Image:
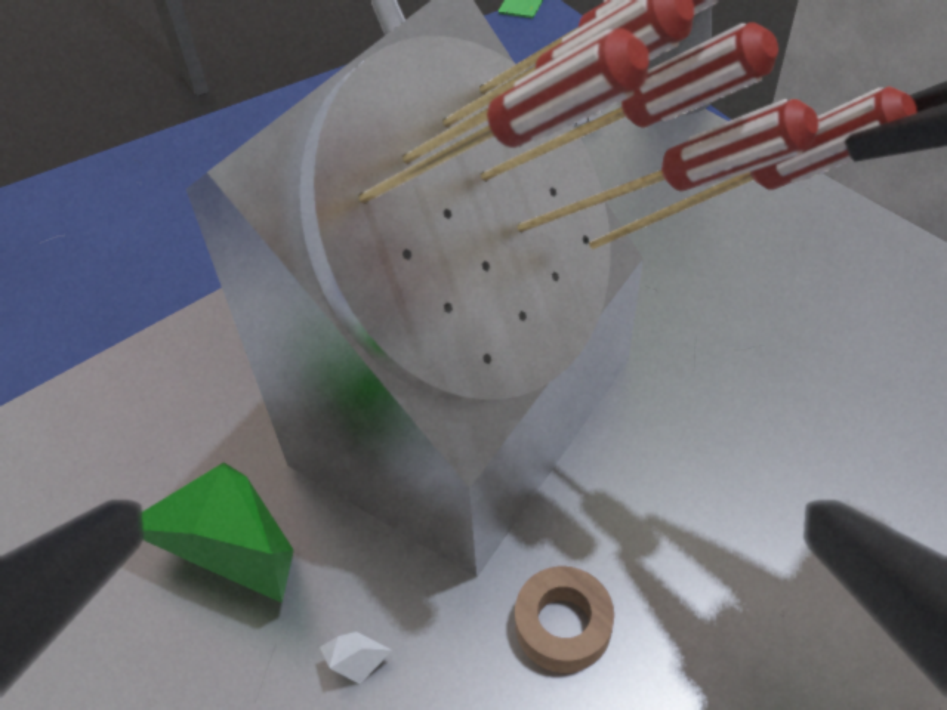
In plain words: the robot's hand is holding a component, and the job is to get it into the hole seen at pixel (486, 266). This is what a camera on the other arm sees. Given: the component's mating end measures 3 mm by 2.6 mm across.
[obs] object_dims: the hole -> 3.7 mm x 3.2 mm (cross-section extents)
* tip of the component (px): (591, 245)
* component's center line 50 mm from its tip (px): (708, 193)
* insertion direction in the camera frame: [-0.60, 0.13, 0.79]
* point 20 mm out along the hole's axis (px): (526, 252)
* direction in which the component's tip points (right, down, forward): [-0.57, 0.20, 0.80]
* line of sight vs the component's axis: 47°
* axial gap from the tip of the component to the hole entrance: 11.7 mm
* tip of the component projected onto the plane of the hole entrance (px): (567, 252)
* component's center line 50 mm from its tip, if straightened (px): (714, 206)
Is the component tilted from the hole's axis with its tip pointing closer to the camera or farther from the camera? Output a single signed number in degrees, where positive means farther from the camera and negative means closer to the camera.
1
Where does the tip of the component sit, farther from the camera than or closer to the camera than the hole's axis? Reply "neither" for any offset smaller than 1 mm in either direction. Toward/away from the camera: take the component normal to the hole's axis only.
farther
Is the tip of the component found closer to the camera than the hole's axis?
no
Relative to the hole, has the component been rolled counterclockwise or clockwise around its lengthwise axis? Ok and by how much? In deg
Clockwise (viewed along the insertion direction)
Hard to tell from this view: probably between 44° clockwise and 4° counterclockwise. A closer look or another angle would help.
